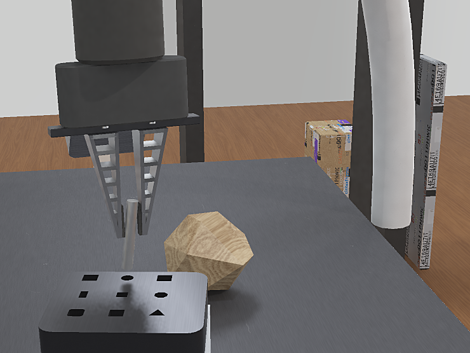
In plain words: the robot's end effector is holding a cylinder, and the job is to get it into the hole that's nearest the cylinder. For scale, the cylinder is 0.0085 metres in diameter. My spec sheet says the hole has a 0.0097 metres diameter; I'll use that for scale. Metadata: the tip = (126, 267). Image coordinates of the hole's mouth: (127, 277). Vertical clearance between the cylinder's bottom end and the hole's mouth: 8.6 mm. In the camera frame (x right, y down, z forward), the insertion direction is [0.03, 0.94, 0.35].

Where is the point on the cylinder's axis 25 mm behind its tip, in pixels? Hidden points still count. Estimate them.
(129, 236)

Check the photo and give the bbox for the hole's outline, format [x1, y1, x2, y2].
[120, 275, 133, 280]

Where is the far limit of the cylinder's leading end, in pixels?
(126, 265)

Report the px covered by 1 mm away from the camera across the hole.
0.5

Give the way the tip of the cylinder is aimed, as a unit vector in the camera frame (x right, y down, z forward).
[-0.09, 0.95, 0.30]

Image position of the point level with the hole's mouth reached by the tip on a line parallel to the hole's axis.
(127, 278)

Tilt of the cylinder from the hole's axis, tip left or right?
Left

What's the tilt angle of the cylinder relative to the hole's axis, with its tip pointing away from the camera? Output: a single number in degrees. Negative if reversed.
-2
